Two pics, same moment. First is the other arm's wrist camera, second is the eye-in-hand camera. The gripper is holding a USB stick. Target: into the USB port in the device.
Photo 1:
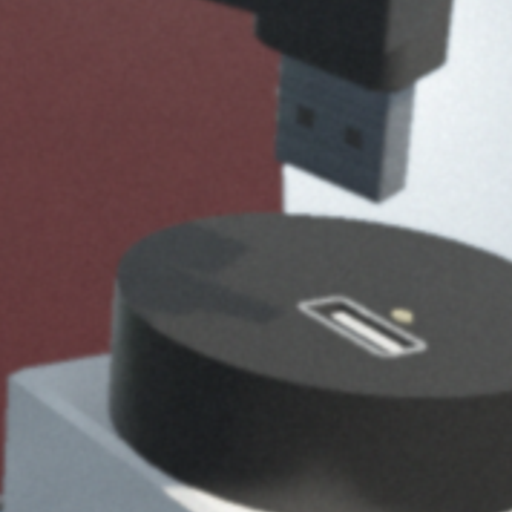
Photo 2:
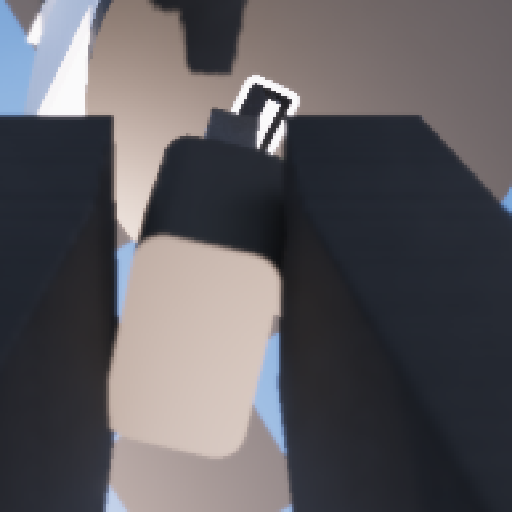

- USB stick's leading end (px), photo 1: (339, 176)
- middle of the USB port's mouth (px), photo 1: (361, 326)
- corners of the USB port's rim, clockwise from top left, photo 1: (303, 306), (340, 300), (420, 346), (383, 353)
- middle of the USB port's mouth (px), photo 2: (247, 141)
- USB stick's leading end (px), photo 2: (223, 173)
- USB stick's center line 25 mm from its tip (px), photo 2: (196, 314)
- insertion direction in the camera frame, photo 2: [-0.09, -0.25, 0.96]
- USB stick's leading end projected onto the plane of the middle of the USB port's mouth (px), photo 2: (206, 120)
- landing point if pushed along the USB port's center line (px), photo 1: (320, 332)

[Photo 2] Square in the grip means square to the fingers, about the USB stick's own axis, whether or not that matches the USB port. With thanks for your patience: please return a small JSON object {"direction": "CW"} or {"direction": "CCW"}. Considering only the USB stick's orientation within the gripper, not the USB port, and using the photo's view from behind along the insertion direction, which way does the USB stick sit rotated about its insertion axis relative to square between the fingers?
{"direction": "CW"}

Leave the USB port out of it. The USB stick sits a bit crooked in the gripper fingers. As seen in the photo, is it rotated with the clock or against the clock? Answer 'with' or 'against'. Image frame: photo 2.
with

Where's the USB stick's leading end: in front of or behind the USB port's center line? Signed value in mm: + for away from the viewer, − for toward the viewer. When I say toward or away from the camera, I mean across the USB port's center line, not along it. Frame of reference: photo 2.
-3.7

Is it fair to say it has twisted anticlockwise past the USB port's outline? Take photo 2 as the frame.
Yes

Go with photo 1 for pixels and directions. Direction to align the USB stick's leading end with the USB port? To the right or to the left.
right

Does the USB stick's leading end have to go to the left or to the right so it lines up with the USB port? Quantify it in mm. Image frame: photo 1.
right, 3.8 mm

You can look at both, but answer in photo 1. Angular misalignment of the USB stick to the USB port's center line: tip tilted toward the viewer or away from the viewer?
away

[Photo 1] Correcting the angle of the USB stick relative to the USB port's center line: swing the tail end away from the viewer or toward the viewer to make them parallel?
away
